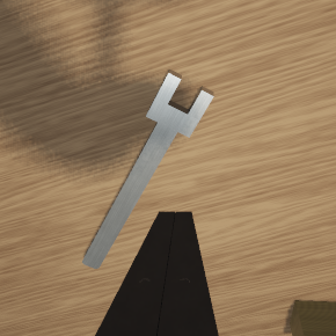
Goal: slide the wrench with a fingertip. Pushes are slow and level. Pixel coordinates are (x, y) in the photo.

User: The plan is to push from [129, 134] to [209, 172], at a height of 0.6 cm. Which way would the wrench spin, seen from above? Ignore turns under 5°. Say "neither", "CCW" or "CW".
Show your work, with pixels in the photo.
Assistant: In the photo, it goes mostly right.
The center of mass is at [139, 175].
The push's line passes above the center of mass.
Pushing right, above the center of mass, turns it clockwise.
Answer: CW
